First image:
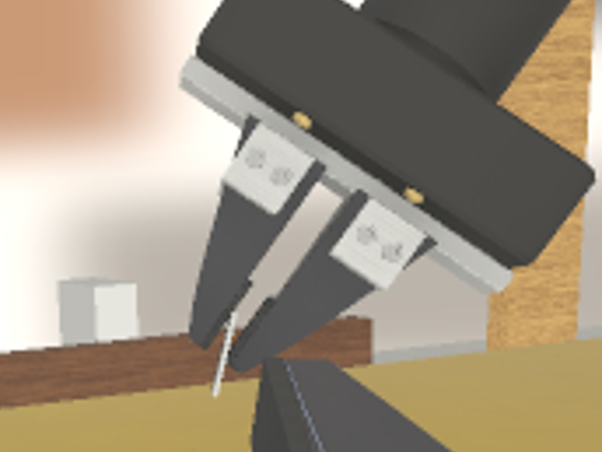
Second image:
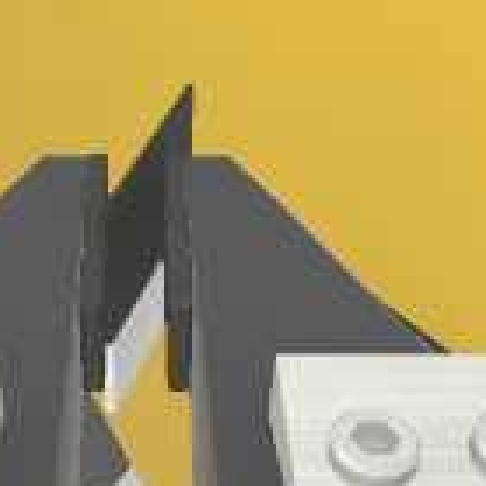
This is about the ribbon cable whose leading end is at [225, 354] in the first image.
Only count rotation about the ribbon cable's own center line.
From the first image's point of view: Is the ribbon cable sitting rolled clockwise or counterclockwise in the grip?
Counterclockwise
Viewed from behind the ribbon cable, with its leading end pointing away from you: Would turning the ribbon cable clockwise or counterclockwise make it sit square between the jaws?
Counterclockwise
